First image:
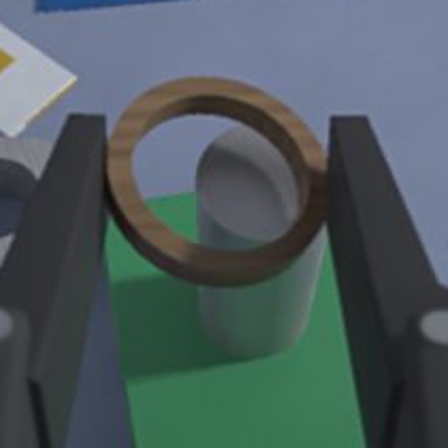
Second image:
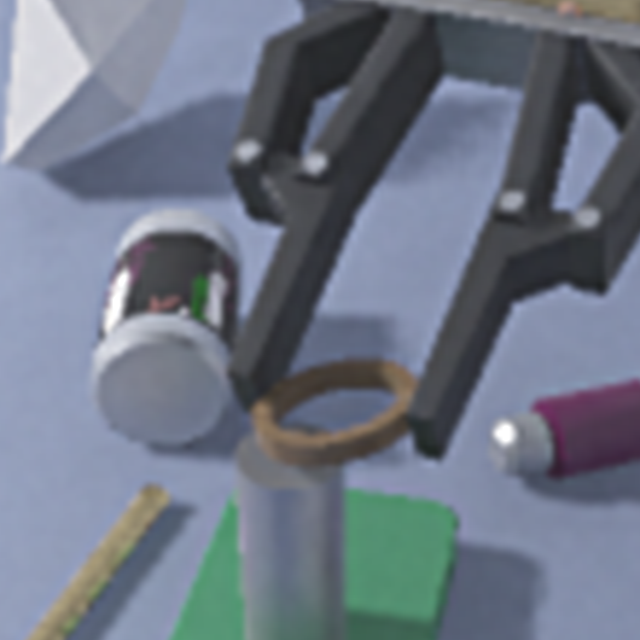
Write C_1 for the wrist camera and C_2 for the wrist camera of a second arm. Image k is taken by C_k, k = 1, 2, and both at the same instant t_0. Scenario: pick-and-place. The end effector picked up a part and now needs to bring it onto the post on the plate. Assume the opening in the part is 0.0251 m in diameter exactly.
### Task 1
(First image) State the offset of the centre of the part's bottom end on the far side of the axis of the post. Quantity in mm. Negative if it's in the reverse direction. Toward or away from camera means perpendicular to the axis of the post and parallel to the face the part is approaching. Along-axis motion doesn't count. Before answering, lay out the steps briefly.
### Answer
The first image: bottom at (213, 187), post at (266, 178)
The second image: bottom at (340, 422), post at (290, 455)
Let g be the gap along the axis, d the offset away from the first image's camera, and s the offset to the right in the first image
s ≈ -7.7 mm
In the first image it looks -1.9 mm out along the axis: 0.54 g + 0.84 d + 0.04 s = -1.9
In the second image it looks 6.0 mm out along the axis: 0.8 g - 0.53 d + 0.29 s = 6.0
Solving: g = 6.3 mm, d = -6.0 mm
Answer: -6.0
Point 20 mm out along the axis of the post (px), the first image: (274, 97)
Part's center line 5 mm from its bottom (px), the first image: (222, 168)
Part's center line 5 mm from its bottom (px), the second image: (334, 399)
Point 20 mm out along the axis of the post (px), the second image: (287, 368)
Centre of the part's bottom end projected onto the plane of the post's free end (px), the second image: (340, 449)
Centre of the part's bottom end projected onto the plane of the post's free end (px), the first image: (213, 209)

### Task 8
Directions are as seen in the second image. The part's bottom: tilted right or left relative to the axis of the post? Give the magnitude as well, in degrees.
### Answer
Right, 12 degrees

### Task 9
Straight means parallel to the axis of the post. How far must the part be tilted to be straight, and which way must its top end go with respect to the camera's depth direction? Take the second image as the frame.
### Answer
6 degrees, top end toward the camera

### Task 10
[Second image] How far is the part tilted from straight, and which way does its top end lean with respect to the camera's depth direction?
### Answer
6 degrees, top end away from the camera
